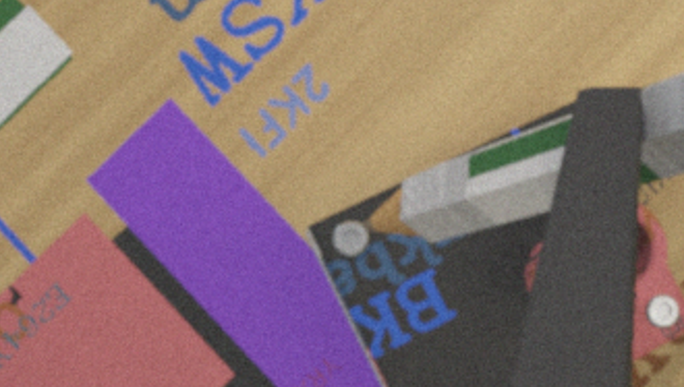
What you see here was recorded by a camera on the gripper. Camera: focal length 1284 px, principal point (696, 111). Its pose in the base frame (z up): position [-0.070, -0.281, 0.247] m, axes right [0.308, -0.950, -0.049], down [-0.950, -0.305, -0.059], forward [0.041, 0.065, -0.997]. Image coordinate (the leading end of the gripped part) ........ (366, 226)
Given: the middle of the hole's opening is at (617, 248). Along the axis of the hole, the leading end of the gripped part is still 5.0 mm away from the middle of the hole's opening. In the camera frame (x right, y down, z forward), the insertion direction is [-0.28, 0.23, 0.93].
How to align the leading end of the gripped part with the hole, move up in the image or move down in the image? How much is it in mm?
1 mm down
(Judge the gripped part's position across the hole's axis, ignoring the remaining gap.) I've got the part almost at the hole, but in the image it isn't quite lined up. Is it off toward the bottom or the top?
top
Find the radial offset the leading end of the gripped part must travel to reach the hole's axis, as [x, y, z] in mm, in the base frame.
[8.2, -35.0, -12.2]
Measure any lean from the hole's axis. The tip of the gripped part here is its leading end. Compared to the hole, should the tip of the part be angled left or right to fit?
Right.
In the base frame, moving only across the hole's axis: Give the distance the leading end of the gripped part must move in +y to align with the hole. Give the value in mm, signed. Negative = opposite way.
-35
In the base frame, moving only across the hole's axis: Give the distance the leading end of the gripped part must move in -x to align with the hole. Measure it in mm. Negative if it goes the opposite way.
-8
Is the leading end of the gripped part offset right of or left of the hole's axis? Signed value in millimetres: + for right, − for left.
-38
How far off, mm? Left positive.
38 mm
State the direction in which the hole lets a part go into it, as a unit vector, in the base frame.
[-0.27, 0.26, -0.93]
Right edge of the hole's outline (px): (653, 250)
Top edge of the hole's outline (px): (617, 212)
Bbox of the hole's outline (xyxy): [580, 212, 652, 285]
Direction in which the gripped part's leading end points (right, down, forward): [-0.60, 0.20, 0.77]
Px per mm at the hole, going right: 6.3
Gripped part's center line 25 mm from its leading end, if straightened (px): (375, 196)
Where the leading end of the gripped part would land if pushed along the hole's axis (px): (364, 231)
